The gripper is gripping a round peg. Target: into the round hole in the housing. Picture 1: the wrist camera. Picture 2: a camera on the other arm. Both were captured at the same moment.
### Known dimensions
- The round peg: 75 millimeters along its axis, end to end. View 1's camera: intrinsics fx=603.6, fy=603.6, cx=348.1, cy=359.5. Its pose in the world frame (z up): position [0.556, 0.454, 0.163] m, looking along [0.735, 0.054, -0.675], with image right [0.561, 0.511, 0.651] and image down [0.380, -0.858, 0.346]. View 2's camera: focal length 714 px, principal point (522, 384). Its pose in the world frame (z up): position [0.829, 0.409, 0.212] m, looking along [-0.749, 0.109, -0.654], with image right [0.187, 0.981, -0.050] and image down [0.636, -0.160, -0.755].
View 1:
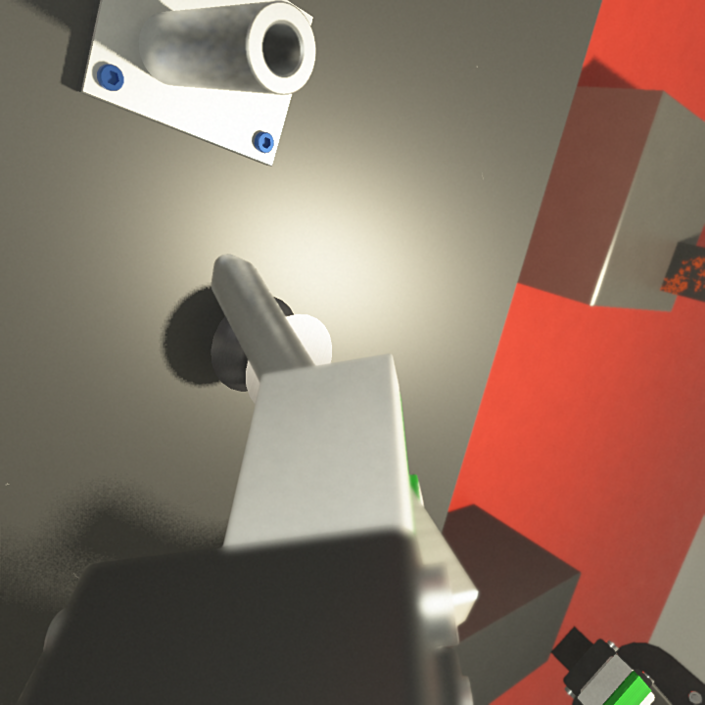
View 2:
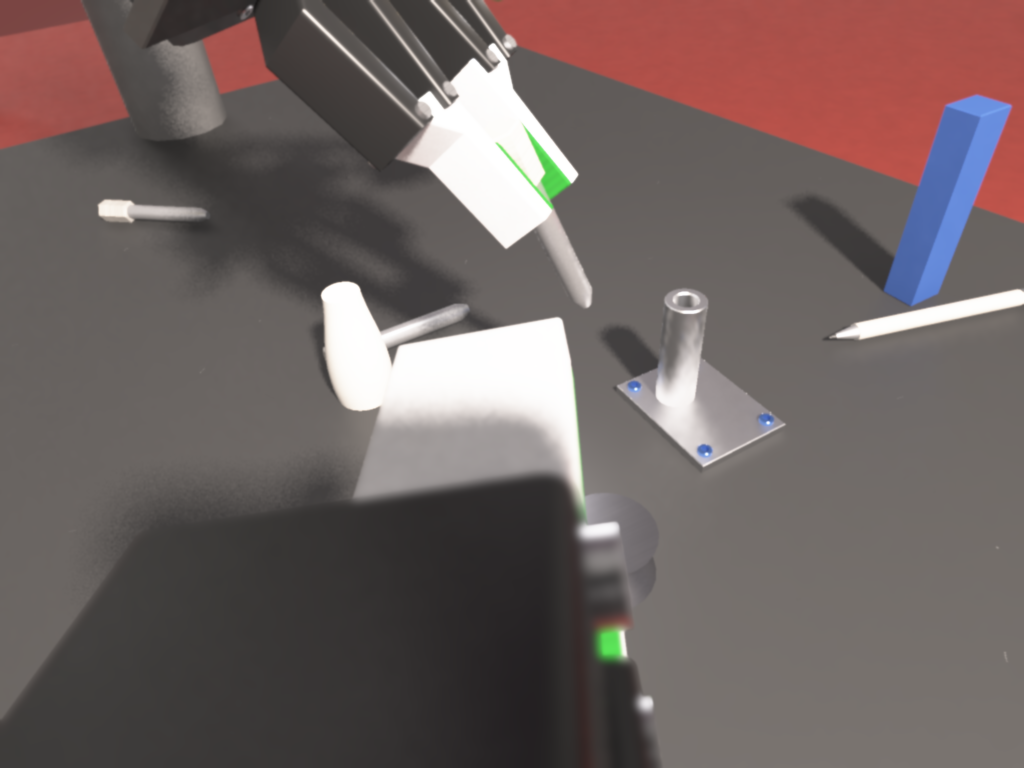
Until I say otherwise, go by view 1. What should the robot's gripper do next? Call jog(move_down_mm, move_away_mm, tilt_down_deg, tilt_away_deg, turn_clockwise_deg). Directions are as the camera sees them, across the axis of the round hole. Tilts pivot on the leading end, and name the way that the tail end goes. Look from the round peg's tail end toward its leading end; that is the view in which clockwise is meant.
jog(-41.1, 12.7, -20, 8, 0)
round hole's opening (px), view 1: (283, 49)
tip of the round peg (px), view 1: (225, 264)
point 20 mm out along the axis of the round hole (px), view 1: (350, 49)
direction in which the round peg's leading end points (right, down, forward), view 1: [-0.44, -0.65, 0.62]
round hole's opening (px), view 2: (686, 299)
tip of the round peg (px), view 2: (585, 303)
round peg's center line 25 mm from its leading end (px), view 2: (560, 252)
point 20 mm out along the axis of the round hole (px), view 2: (691, 254)
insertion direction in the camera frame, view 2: [0.05, 0.76, 0.65]
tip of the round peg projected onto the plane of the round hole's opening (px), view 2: (585, 327)
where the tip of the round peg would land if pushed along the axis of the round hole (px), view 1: (198, 251)
